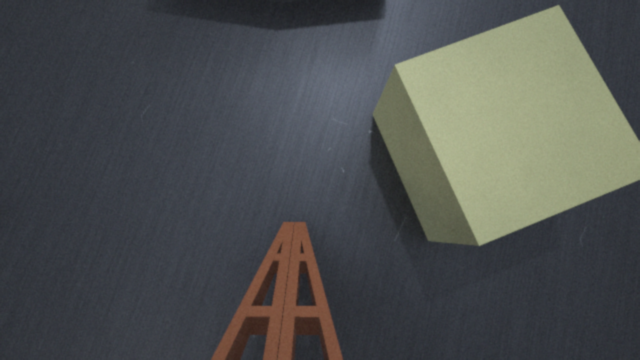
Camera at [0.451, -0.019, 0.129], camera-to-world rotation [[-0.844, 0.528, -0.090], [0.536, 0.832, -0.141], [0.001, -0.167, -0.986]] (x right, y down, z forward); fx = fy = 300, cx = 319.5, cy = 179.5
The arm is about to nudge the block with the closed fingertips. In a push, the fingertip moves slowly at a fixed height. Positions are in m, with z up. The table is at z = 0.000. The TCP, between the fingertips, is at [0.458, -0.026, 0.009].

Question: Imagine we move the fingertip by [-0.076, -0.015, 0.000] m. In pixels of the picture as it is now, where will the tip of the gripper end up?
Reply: [427, 98]

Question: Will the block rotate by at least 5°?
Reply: Yes.
